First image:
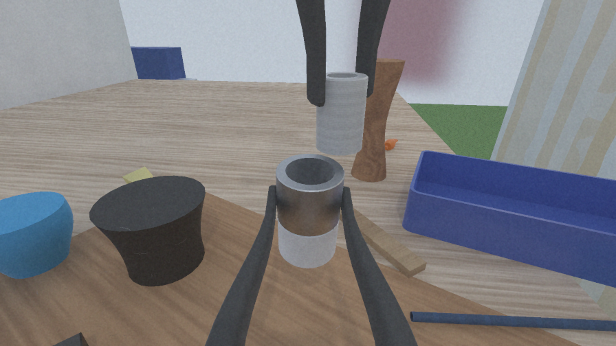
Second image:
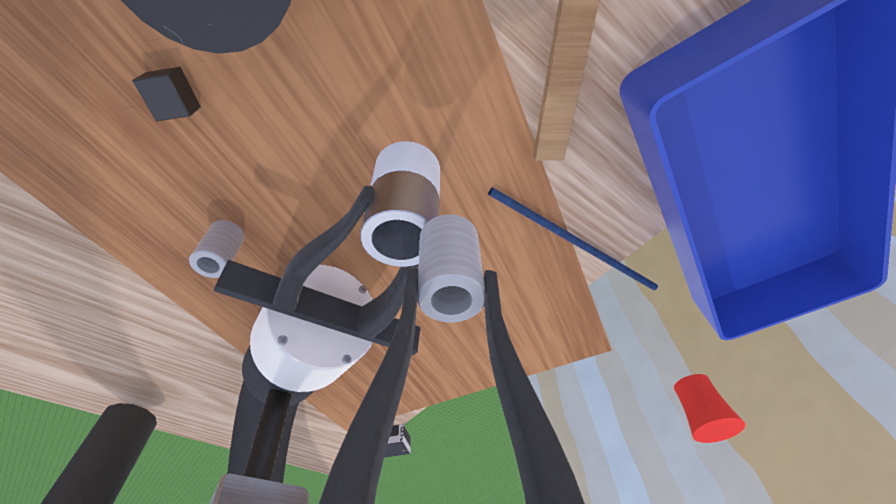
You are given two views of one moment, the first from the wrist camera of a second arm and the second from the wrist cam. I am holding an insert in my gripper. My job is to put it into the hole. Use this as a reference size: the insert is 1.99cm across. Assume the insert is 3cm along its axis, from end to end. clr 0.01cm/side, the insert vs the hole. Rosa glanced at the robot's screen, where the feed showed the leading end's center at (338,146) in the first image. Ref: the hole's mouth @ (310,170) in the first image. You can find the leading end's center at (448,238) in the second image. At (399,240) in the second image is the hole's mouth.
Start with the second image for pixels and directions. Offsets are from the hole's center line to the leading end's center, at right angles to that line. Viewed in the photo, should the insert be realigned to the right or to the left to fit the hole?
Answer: Left
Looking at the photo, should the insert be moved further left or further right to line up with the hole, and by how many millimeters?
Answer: Further left, 17 mm
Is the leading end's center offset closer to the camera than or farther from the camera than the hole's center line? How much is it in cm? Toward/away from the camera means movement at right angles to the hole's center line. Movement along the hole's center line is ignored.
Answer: 0.6 cm closer
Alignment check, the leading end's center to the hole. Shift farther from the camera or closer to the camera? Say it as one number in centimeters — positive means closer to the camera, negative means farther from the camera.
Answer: -0.6
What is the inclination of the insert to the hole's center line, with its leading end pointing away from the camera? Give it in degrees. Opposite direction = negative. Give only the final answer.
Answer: 6
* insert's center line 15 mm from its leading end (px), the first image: (340,112)
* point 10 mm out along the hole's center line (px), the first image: (311,148)
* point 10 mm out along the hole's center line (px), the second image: (396,261)
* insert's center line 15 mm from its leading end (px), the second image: (450,267)
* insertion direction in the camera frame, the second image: [0.02, -0.72, 0.69]
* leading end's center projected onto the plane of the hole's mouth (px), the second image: (448,230)
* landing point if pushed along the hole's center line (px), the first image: (337,154)
